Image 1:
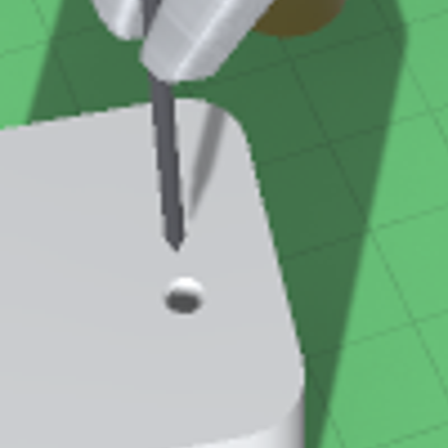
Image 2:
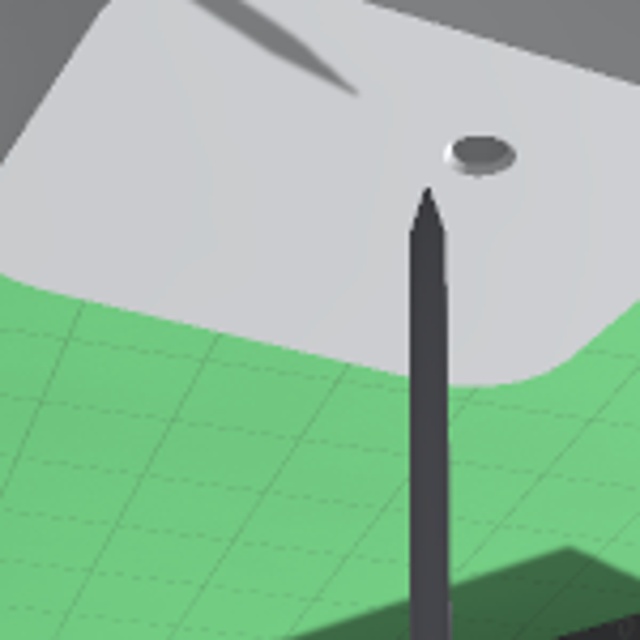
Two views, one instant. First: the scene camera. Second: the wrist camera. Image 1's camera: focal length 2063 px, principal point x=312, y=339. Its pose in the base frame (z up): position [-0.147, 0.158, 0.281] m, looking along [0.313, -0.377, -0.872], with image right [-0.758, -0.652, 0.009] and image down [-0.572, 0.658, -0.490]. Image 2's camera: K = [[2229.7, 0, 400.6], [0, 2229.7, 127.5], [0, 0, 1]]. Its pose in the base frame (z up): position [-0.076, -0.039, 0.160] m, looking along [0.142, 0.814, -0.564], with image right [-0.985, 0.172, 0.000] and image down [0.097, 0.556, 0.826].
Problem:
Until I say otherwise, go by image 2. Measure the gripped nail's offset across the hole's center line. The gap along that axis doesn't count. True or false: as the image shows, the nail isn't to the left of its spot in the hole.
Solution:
False
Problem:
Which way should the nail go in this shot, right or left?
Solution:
It should go right.
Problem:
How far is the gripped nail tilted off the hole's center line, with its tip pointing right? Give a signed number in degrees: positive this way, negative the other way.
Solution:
0
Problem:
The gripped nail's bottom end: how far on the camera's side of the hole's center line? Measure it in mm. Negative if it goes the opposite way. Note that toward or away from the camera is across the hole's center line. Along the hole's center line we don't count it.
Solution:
1.8
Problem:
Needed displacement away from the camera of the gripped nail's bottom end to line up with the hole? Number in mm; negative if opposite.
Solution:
1.8
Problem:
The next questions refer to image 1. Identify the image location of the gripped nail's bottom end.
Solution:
x=176, y=251
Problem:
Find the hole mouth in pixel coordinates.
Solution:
x=184, y=295
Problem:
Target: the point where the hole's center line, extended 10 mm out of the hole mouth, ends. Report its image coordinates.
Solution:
x=180, y=248
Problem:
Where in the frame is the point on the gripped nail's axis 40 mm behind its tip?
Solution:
x=155, y=27
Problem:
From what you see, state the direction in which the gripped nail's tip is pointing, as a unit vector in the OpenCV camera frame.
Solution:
[-0.01, 0.49, 0.87]
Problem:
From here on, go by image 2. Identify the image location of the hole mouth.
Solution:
x=479, y=156
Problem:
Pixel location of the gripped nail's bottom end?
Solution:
x=427, y=188
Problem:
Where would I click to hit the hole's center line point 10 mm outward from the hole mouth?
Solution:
x=483, y=293
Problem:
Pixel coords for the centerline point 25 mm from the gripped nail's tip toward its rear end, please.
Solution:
x=430, y=566
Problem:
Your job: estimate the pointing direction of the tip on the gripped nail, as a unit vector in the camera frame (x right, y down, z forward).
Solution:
[0.00, -0.83, 0.56]
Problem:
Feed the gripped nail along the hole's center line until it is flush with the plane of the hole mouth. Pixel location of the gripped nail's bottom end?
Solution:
x=426, y=141
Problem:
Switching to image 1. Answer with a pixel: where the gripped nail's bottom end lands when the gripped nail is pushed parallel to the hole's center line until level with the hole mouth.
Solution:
x=177, y=267
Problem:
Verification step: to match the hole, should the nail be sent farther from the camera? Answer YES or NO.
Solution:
NO
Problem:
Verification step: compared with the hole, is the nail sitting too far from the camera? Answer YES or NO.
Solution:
YES
